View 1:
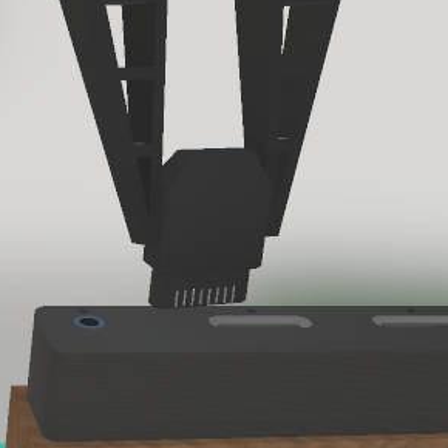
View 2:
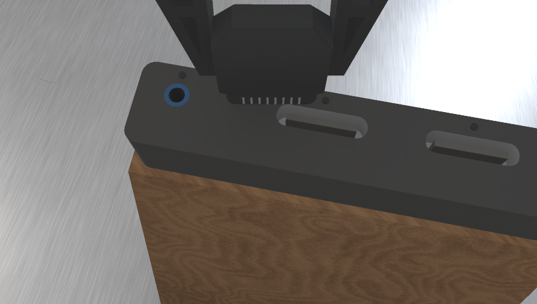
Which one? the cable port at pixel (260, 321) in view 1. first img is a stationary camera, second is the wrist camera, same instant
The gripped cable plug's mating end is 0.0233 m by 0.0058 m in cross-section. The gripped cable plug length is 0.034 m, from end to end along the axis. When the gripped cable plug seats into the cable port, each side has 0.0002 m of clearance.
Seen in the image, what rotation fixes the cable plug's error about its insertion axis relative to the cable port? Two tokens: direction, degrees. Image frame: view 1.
clockwise 11.1
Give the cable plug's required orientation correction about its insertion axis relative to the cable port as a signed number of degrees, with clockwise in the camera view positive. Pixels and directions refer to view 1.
11.1°
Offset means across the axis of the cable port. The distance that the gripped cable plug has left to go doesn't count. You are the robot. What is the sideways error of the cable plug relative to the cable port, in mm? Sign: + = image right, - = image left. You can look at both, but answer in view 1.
-14 mm
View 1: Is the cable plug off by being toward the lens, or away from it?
Toward the lens, 2 mm.
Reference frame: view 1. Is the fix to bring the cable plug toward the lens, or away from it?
Away from the lens, 2 mm.
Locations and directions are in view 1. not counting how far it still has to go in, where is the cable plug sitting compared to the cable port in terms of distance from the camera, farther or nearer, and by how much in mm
nearer, 2 mm
